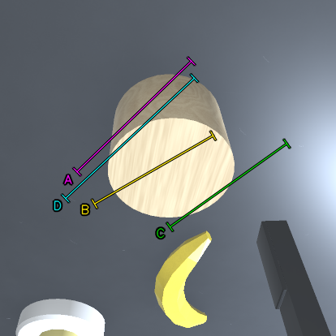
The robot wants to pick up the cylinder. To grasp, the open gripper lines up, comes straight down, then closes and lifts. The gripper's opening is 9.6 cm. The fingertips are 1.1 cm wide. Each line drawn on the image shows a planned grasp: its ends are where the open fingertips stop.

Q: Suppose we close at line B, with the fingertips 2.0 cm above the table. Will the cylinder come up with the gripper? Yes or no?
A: No
